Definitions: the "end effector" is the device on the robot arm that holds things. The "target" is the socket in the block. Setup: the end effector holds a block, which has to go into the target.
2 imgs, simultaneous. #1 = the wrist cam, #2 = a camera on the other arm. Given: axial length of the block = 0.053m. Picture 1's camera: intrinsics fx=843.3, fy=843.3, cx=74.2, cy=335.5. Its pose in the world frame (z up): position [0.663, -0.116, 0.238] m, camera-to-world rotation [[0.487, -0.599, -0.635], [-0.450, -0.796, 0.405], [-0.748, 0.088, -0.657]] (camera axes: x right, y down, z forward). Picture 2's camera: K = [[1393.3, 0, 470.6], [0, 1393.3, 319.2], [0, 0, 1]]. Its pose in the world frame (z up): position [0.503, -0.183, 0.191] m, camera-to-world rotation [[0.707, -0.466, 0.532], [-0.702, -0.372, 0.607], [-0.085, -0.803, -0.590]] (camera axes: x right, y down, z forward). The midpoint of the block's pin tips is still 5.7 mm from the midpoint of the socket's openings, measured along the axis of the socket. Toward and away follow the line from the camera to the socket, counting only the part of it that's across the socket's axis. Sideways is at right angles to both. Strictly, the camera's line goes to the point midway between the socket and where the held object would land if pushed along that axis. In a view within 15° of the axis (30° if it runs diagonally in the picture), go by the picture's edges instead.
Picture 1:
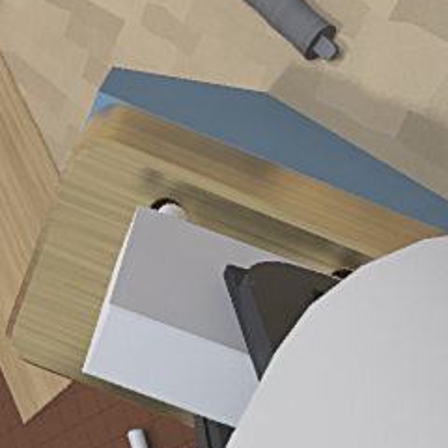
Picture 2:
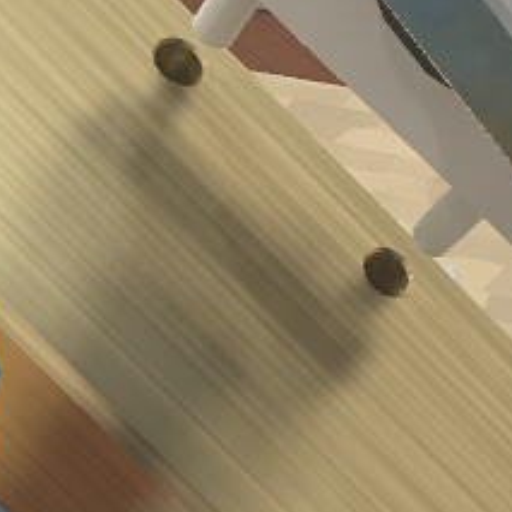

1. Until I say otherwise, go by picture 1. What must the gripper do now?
Move the block 1.8 mm left and 1.8 mm away from the camera. Then slide it straight in.
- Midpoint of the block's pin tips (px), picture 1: (264, 251)
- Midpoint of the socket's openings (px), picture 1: (254, 250)
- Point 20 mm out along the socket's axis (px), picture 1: (258, 294)
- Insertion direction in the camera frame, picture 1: [0.15, -0.46, 0.87]
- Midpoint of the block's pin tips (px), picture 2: (320, 138)
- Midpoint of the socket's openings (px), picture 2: (285, 168)
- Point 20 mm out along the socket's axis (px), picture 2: (363, 78)
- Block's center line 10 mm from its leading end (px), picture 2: (359, 92)
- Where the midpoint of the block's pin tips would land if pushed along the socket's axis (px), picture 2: (299, 162)
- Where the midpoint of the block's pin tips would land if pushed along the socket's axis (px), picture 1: (263, 240)
